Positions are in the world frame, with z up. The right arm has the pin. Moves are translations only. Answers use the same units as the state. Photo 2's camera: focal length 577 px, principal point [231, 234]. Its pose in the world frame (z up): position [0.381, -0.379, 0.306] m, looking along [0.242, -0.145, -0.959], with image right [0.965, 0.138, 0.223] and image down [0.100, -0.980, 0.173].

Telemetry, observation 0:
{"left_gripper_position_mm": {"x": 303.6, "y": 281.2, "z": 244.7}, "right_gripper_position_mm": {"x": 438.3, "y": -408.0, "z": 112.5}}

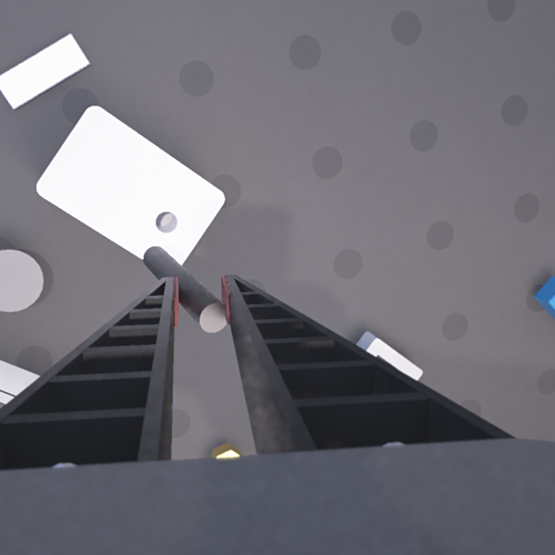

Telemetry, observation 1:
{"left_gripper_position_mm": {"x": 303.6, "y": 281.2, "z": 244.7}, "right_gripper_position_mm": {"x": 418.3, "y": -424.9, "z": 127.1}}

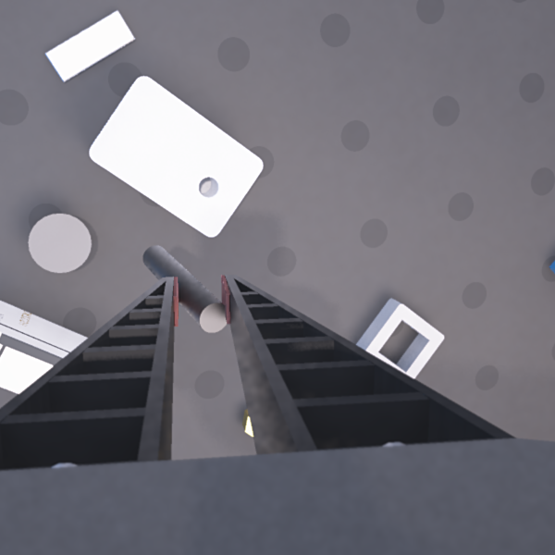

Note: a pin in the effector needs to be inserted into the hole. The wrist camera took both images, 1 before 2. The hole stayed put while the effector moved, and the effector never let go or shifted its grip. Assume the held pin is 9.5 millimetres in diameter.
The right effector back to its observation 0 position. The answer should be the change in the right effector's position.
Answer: {"x": 20.0, "y": 16.9, "z": -14.6}
